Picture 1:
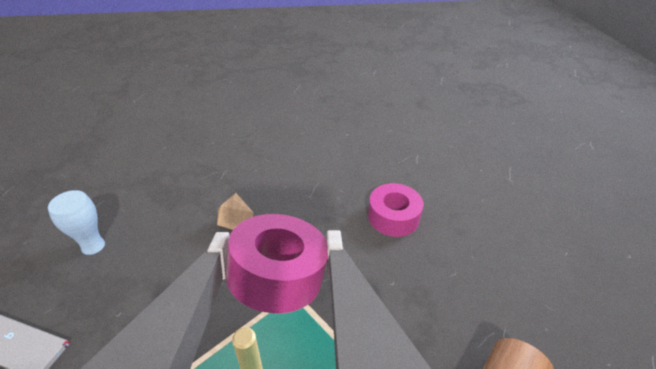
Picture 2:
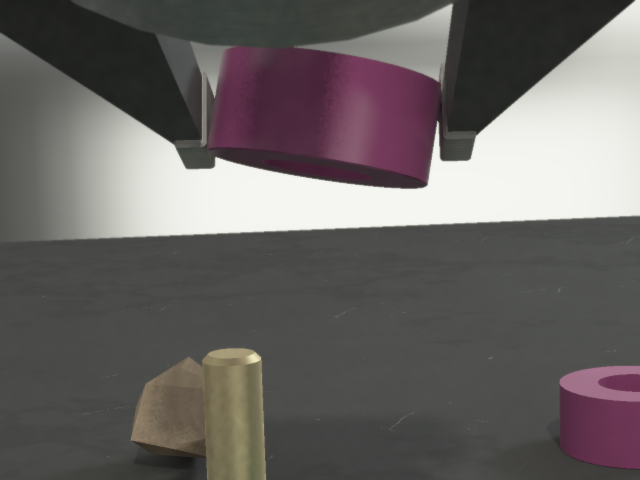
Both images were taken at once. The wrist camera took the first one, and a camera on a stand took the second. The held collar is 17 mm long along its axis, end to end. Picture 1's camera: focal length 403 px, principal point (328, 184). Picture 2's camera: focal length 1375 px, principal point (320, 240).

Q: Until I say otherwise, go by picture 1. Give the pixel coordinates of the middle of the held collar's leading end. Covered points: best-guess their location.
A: (274, 276)
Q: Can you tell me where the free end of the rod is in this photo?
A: (243, 336)
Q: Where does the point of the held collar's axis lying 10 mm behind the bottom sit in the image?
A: (277, 258)
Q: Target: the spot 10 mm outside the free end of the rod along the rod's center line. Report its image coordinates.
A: (240, 325)
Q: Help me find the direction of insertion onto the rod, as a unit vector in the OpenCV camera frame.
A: [-0.01, 0.75, 0.67]
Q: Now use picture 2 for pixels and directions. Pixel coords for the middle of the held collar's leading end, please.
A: (316, 169)
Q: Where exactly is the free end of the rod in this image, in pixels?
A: (231, 353)
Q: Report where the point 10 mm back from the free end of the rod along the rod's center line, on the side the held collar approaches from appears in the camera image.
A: (228, 295)
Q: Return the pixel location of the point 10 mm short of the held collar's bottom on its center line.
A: (325, 113)
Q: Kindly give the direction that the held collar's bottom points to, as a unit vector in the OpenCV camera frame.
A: [-0.15, 0.99, -0.04]
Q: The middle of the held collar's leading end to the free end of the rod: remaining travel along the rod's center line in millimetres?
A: 30.1 mm
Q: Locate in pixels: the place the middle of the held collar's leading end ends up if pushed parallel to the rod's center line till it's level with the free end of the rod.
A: (322, 338)
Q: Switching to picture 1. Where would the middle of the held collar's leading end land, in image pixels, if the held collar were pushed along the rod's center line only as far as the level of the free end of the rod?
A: (279, 314)
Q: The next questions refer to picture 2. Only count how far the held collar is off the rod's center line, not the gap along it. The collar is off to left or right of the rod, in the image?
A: Right
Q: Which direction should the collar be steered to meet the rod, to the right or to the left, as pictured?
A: It should be steered to the left.
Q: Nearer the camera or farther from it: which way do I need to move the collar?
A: Nearer the camera.
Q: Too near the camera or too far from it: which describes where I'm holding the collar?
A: Too far from it.
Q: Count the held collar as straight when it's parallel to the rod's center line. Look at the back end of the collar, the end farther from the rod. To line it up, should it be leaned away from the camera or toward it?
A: Toward it
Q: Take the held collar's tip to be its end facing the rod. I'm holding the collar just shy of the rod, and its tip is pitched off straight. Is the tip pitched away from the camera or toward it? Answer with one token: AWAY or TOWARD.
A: TOWARD
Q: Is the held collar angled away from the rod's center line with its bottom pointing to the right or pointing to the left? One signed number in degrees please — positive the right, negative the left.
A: -11
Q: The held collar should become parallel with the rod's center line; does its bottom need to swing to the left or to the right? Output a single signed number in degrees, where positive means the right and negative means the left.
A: 11
